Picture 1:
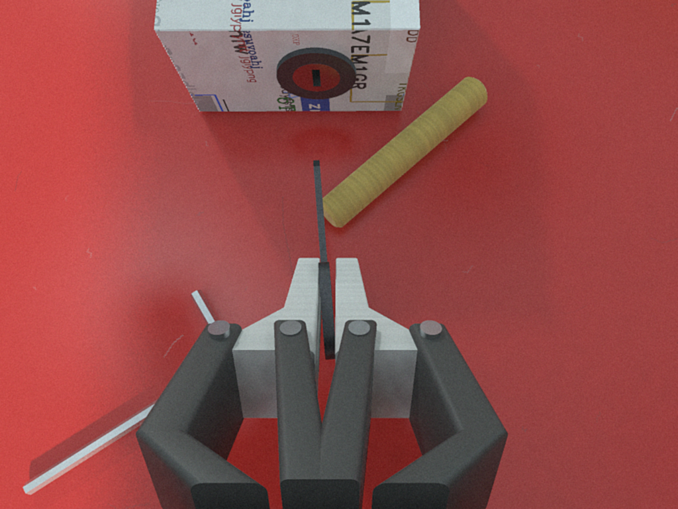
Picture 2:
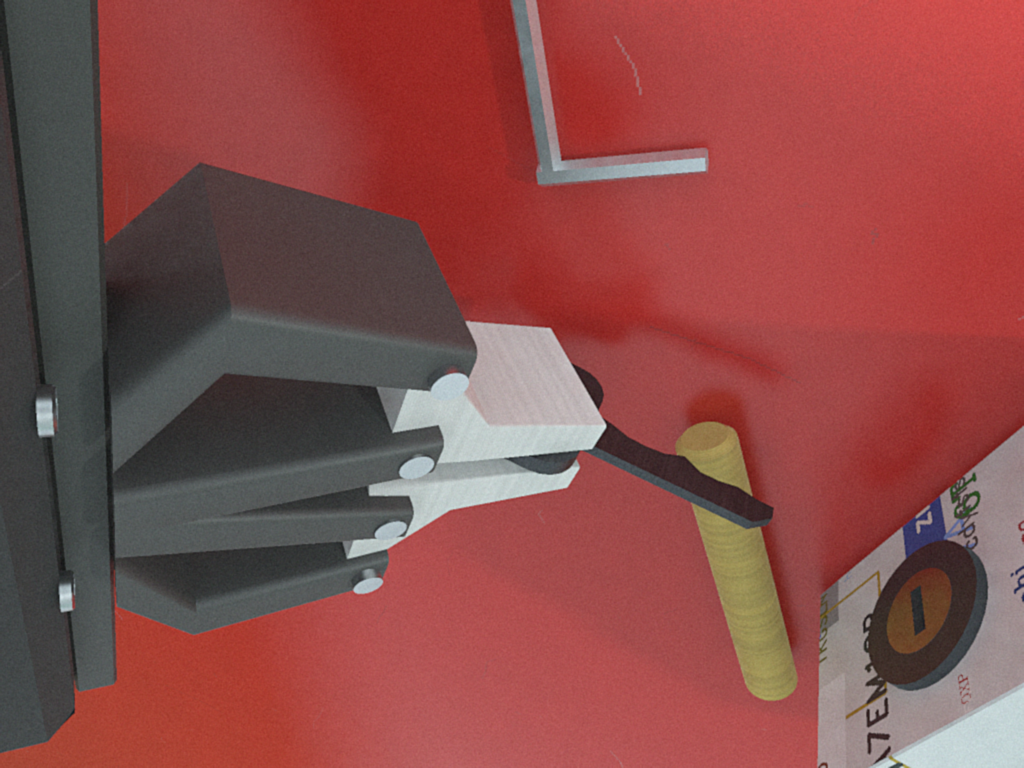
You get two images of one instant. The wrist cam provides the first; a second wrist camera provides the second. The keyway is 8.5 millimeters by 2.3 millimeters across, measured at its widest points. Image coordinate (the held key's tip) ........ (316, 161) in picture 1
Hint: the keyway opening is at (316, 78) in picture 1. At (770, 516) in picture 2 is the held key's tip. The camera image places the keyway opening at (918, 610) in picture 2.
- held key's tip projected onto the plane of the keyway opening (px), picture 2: (915, 594)
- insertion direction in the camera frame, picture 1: [0.00, -0.97, 0.23]
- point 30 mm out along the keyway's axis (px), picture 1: (315, 173)
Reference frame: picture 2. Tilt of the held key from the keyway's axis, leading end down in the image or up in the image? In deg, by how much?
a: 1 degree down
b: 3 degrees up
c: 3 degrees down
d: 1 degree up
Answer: b
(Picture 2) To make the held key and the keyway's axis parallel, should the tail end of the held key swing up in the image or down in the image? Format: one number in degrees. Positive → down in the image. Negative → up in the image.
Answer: -3
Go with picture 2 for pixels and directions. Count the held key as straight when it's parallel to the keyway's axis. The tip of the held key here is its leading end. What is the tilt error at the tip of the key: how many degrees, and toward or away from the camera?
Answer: 4° toward the camera
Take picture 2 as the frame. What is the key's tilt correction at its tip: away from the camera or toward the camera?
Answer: The tip needs 4° away from the camera.
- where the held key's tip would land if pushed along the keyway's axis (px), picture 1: (317, 84)
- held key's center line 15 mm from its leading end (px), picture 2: (681, 474)
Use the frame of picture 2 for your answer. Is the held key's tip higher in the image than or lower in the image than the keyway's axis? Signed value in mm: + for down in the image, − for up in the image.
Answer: -1.9
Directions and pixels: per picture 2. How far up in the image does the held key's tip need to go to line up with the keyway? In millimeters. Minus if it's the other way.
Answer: -1.9
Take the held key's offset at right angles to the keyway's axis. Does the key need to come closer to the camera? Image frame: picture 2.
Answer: Yes.
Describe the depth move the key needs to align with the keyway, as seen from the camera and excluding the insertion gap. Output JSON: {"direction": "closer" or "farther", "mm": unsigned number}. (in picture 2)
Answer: {"direction": "closer", "mm": 2.5}
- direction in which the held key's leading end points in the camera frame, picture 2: [0.90, 0.42, -0.11]
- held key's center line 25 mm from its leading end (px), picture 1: (322, 245)
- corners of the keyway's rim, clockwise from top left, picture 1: (311, 69), (319, 69), (321, 86), (313, 86)
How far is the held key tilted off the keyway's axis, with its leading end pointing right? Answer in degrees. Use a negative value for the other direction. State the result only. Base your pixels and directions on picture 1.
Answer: -5
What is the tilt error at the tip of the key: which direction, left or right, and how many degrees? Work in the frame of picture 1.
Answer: Left, 5°
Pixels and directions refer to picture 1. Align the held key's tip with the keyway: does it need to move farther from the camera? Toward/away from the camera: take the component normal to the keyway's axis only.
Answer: no
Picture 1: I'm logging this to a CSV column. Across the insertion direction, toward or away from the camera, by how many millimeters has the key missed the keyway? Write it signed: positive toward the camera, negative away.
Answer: -3.2
